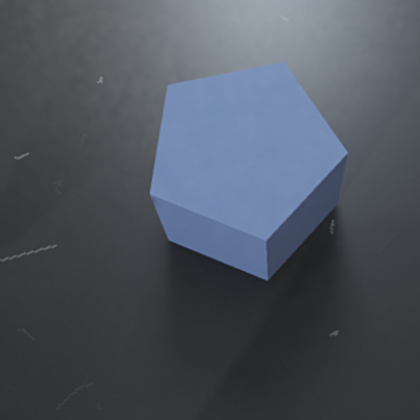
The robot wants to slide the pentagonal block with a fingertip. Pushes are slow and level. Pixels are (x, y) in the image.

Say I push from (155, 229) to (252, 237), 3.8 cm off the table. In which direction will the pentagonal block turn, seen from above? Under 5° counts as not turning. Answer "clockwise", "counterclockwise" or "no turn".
counterclockwise
